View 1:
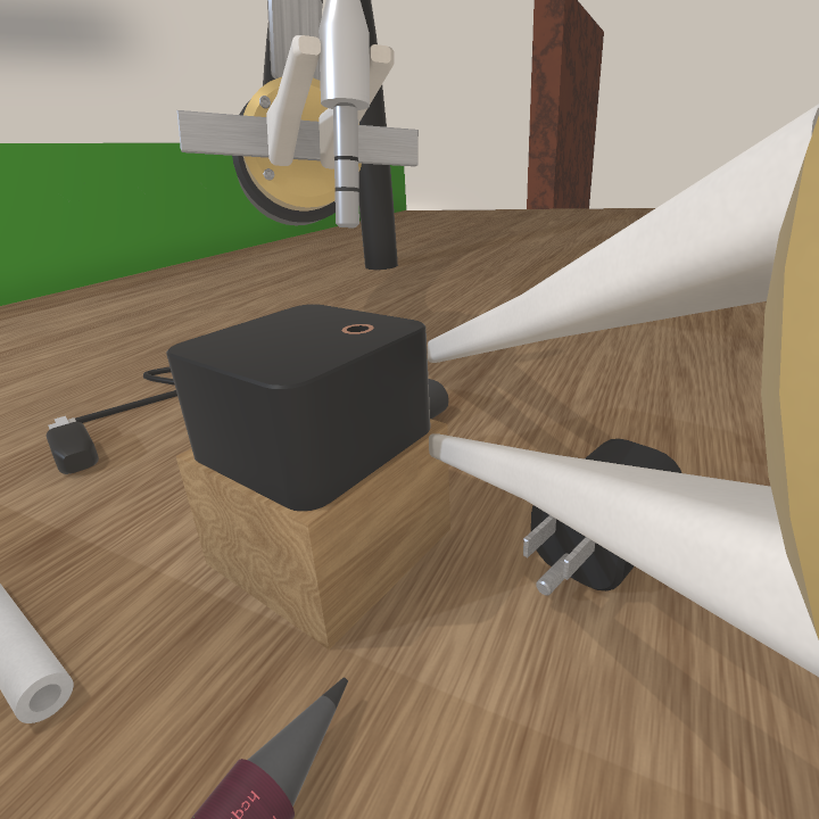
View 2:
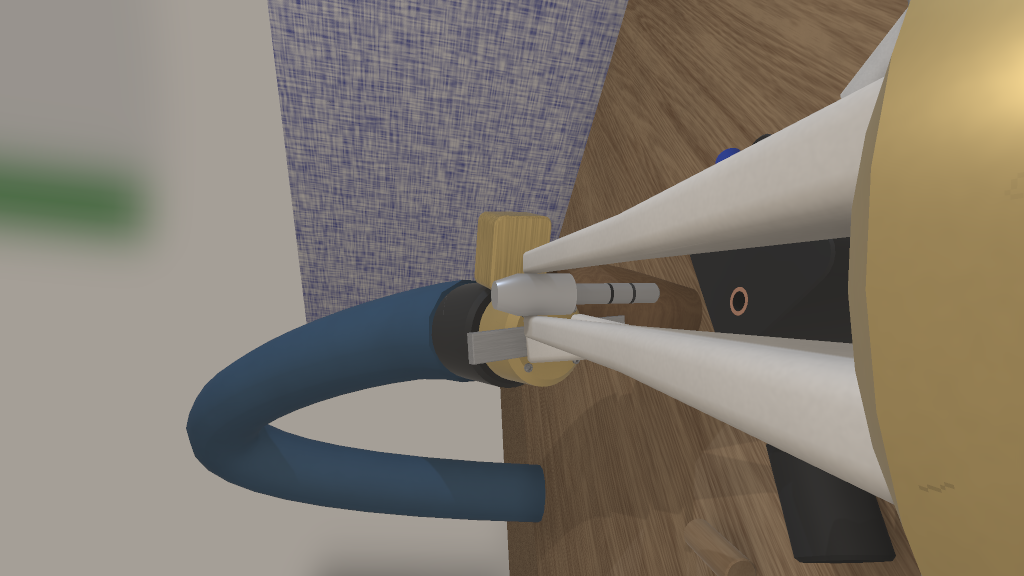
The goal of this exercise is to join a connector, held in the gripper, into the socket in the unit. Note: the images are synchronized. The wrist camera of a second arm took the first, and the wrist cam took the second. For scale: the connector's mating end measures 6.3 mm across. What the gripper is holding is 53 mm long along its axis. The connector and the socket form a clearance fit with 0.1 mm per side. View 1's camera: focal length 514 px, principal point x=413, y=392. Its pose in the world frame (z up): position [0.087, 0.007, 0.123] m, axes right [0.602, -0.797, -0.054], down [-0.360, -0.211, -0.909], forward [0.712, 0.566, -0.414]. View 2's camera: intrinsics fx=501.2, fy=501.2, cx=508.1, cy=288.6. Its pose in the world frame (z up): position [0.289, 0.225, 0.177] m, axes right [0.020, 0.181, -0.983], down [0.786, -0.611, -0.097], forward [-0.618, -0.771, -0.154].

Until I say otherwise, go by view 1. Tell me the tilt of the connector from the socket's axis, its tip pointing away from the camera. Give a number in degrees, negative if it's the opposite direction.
-8
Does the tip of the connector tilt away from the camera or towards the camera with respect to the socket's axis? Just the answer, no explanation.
towards
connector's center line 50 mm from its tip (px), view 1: x=343, y=14
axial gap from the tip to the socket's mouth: 28.8 mm
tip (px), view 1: x=347, y=227
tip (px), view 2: x=655, y=292
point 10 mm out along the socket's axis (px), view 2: x=710, y=298
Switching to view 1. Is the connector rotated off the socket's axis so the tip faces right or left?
left
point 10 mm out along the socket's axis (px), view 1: x=354, y=295
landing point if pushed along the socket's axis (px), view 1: x=357, y=329
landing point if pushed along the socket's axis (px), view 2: x=738, y=301
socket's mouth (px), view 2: x=738, y=301
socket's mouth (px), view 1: x=357, y=328
